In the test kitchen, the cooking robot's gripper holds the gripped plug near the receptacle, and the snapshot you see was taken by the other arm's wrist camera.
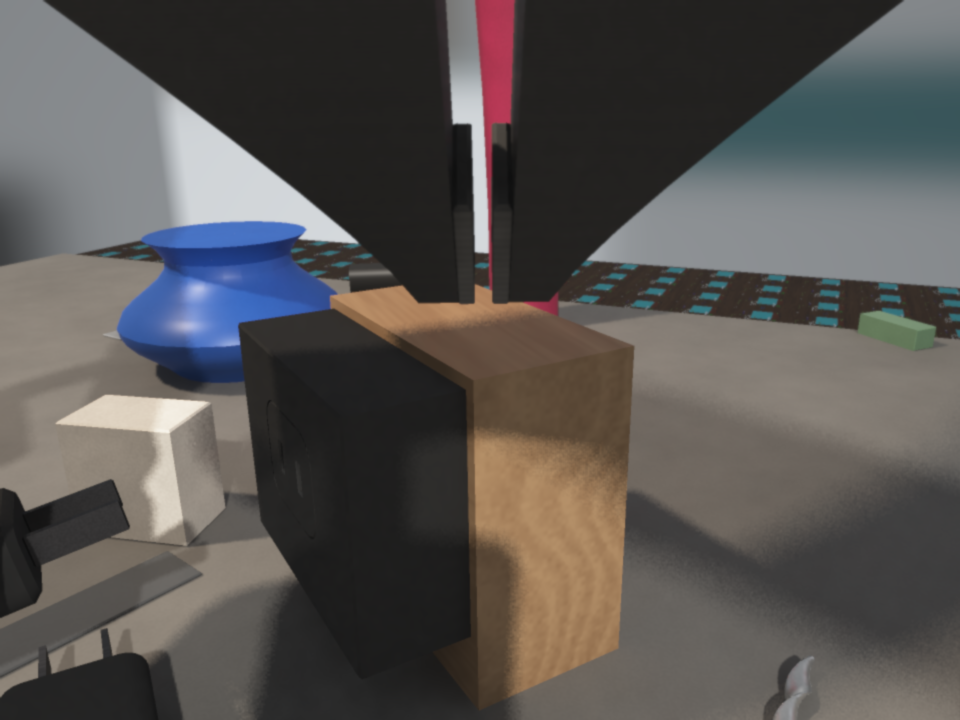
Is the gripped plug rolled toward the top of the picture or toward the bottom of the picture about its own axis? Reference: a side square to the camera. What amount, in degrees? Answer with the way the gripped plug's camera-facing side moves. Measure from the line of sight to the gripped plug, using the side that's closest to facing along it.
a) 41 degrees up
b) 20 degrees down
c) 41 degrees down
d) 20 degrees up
b
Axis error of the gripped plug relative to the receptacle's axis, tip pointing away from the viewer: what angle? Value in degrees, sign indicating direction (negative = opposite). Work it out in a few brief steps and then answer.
If it were straight, the gripped plug would be seen about 87° from end-on
It's seen about 91° from end-on
Its back end leans 91 - 87 = 4° away from the viewer, so its tip points toward the viewer
So: -4
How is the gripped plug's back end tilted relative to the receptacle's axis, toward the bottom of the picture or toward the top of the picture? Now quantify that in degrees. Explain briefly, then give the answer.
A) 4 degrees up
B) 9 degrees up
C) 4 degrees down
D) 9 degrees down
Tip at (121,502)
20 mm back along its center line: (13,545)
If it were straight, that would be at (8,529)
The difference has a component of 16.1 px toward the bottom of the picture
At about 5.25 px/mm, that's 16.1 / 5.25 = 3.1 mm
Its back end leans asin(3.1 / 20) = 9° that way, so its tip points toward the top of the picture
So: D
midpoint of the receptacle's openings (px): (289,467)
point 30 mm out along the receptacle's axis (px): (147,502)
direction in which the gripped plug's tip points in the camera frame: [0.84, -0.33, 0.42]
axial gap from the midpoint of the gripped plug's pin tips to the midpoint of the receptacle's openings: 34.8 mm
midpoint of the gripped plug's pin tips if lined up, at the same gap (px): (122,508)
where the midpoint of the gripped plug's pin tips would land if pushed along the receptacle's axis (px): (289,462)
